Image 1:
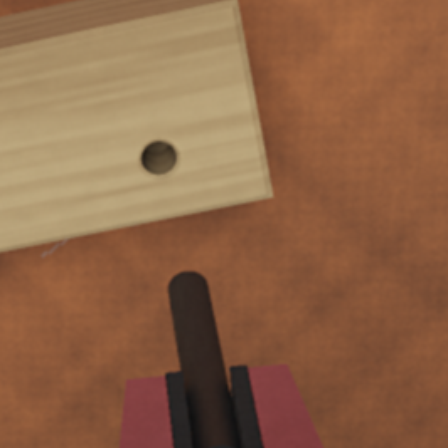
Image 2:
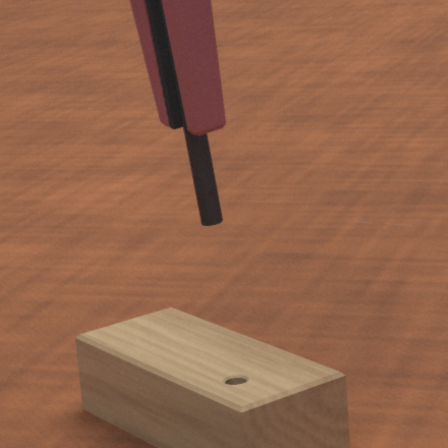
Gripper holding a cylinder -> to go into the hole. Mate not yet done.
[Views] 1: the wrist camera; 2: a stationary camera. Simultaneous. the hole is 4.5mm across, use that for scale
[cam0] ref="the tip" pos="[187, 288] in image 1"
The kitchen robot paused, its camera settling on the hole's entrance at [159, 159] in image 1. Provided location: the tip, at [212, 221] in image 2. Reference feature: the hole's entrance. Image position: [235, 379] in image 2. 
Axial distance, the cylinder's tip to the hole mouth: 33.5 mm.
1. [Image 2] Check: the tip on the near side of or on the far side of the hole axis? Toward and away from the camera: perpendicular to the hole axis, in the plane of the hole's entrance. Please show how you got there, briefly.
Image 2: tip at [212, 221], hole at [235, 379]
Image 1: tip at [187, 288], hole at [159, 159]
Let g be the gap along the axis, d the offset away from image 2's camera, and s the offset to the right in image 2
s ≈ -2.0 mm
In image 2 it looks 30.4 mm out along the axis: 0.93 g + 0.36 d = 30.4
In image 1 it looks 1.0 mm across the axis (right is positive): -0.86 d + 0.52 s = 1.0
Solving: g = 33.6 mm, d = -2.4 mm
=> Near side
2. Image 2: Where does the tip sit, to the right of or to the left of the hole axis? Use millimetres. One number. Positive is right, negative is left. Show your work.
Tip at [212, 221], hole at [235, 379]
Gap along the axis ≈ 33.5 mm
Pushed straight in, it lands at [225, 385]
Its miss has a component of 10.3 px left
Scale that way ≈ 5.04 px/mm
Offset = 10.3 / 5.04 = 2.0 mm
=> -2.0
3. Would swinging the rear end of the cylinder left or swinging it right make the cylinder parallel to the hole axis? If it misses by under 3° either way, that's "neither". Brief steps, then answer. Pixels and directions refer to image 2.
Tip at [212, 221]
10 mm back along its center line: [203, 173]
If it were straight, that would be at [207, 171]
The difference has a component of 5.0 px left
At about 5.23 px/mm, that's 5.0 / 5.23 = 1.0 mm
Its rear end leans asin(1.0 / 10) = 6° that way, so its tip points right
=> Right
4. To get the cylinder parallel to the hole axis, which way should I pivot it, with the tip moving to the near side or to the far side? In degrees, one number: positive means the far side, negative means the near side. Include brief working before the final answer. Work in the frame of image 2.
If it were straight, the cylinder would be seen about 75° from end-on
It's seen about 71° from end-on
Its rear end leans 75 - 71 = 4° to the near side, so its tip points to the far side
=> -4
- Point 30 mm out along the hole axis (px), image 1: [173, 251]
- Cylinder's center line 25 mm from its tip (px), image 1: [213, 427]
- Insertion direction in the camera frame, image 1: [0.02, -0.38, 0.93]
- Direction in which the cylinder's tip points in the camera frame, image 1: [0.00, -0.48, 0.88]
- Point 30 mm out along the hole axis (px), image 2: [223, 235]
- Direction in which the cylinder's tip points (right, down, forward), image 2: [0.16, 0.94, 0.29]
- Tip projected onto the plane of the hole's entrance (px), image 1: [170, 180]
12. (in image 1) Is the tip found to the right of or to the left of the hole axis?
Right
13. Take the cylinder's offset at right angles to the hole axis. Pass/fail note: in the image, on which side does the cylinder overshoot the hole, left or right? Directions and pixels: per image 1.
Right
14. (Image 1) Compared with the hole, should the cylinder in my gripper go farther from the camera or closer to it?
It should go closer to the camera.
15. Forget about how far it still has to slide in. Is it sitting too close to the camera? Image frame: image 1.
No
